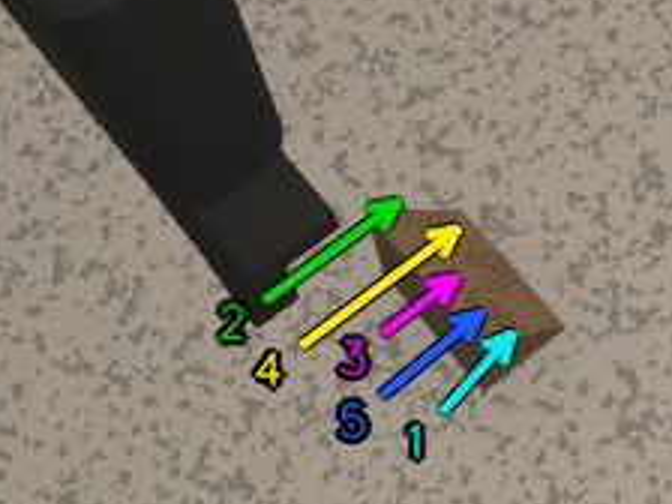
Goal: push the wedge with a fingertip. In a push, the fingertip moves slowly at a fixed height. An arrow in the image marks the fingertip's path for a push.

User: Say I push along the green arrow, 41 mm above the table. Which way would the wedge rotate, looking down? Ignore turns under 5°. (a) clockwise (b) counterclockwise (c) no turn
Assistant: a
